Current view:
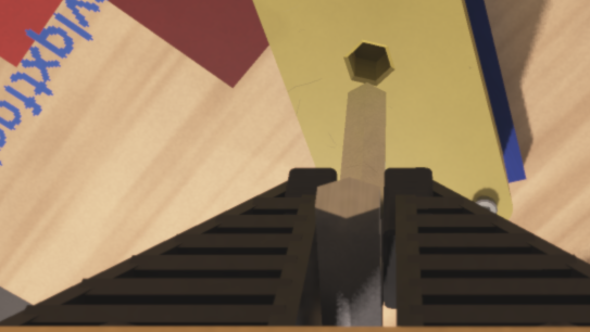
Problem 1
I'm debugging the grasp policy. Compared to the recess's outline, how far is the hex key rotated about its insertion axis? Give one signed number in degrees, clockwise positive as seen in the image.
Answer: 15°
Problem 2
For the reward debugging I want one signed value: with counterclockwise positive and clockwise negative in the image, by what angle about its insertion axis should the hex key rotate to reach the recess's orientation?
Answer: 15°
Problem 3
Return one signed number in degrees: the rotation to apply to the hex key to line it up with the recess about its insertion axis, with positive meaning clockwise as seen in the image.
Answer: -15
